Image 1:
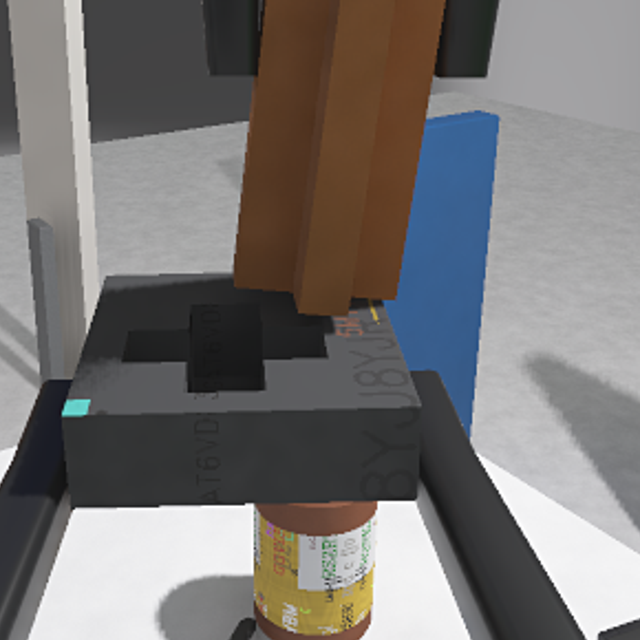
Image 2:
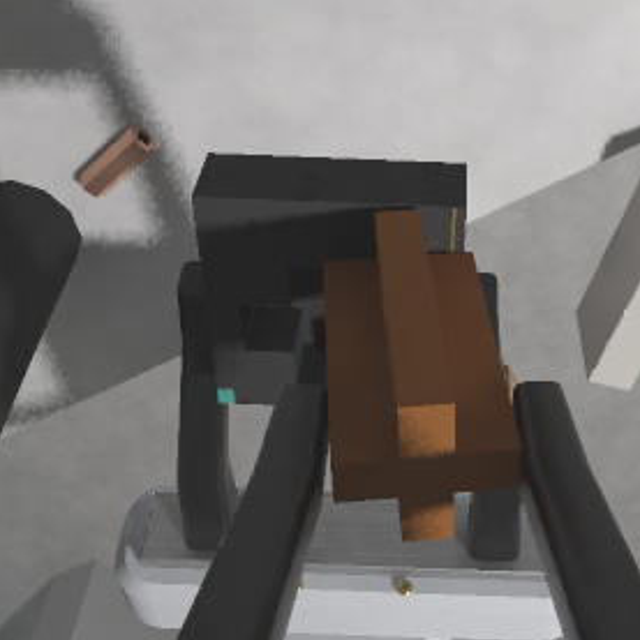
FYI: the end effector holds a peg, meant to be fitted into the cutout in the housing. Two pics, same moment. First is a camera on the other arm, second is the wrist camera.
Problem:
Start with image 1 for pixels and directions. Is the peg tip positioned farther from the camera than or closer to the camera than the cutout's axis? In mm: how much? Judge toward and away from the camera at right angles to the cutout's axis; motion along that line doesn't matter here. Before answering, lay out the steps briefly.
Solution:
Image 1: leading end at (312, 286), cutout at (225, 343)
Image 2: leading end at (398, 274), cutout at (321, 331)
Let g be the gap along the axis, d the offset away from image 1's camera, and s the offset to the right in image 1
s ≈ 16.5 mm
In image 1 it looks 10.7 mm out along the axis: 0.9 g + 0.43 d - 0.02 s = 10.7
In image 2 it looks -14.3 mm out along the axis: 0.66 g - 0.74 d - 0.09 s = -14.3
Solving: g = 2.8 mm, d = 19.8 mm
Final answer: 19.8 mm farther
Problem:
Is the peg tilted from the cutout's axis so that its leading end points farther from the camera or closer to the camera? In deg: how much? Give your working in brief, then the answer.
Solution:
If it were straight, the peg would be seen about 68° from end-on
It's seen about 71° from end-on
Its tail end leans 71 - 68 = 3° farther from the camera, so its leading end points closer to the camera
Final answer: 3° closer
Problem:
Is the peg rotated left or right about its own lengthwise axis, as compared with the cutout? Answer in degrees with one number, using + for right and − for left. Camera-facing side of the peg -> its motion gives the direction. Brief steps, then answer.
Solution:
Across its leading end, its midline runs from (233, 279) to (391, 292)
Matched to the cutout, that would run from (233, 278) to (391, 293)
So it's rolled about 2° right
Final answer: 2
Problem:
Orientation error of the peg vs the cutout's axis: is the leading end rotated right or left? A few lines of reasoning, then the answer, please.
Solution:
Leading end at (312, 286)
50 mm back along its center line: (348, 24)
If it were straight, that would be at (314, 24)
The difference has a component of 35.5 px right
At about 5.63 px/mm, that's 35.5 / 5.63 = 6.3 mm
Its tail end leans asin(6.3 / 50) = 7° that way, so its leading end points left
Final answer: left
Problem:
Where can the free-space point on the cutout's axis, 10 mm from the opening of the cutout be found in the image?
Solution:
(223, 292)
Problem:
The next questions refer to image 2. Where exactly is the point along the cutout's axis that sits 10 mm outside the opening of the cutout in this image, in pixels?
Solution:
(316, 361)
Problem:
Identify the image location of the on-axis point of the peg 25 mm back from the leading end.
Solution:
(409, 349)
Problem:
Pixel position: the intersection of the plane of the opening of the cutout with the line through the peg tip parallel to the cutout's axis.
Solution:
(399, 266)
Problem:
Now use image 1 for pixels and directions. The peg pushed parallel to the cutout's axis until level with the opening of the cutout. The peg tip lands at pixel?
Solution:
(312, 299)
